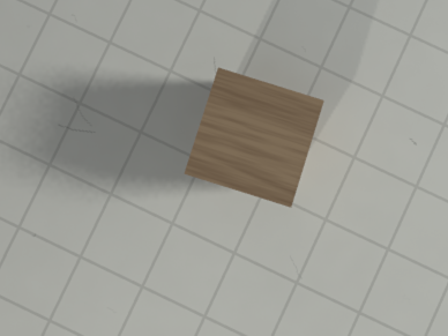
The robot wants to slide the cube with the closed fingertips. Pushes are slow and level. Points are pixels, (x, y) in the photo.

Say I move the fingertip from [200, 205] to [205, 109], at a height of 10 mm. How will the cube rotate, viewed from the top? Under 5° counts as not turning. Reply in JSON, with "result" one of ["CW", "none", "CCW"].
{"result": "CW"}
